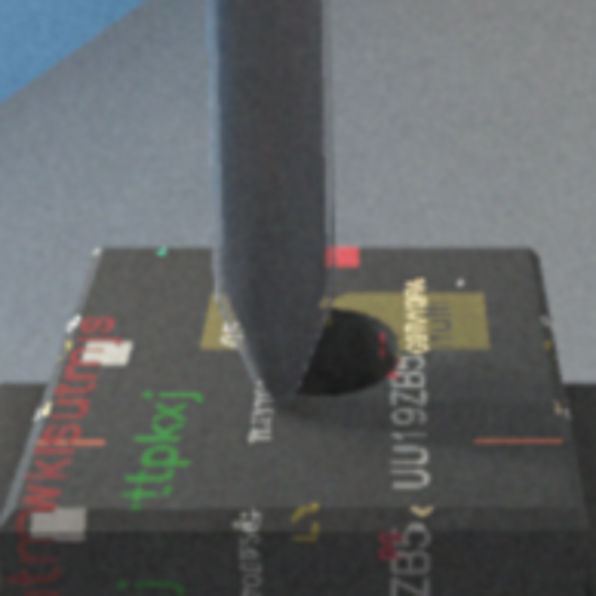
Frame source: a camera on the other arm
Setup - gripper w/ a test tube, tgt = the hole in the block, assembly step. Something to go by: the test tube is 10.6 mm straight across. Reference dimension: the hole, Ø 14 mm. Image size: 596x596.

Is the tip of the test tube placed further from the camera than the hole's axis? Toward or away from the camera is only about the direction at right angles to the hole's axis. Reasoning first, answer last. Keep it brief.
Leading end at [278, 399], hole at [327, 350]
Gap along the axis ≈ 0.5 mm
Pushed straight in, it lands at [278, 404]
Its miss has a component of 52.4 px nearer to the camera
Scale that way ≈ 6.73 px/mm
Offset = 52.4 / 6.73 = 7.8 mm
So: no
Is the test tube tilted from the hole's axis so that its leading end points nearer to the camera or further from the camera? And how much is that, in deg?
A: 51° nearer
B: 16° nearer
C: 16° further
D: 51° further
B
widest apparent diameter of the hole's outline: 149 px
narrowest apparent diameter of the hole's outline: 89 px
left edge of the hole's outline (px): [252, 353]
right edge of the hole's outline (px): [401, 347]
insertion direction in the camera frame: [-0.01, 0.93, 0.37]
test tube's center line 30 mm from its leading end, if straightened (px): [269, 92]
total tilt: 16°
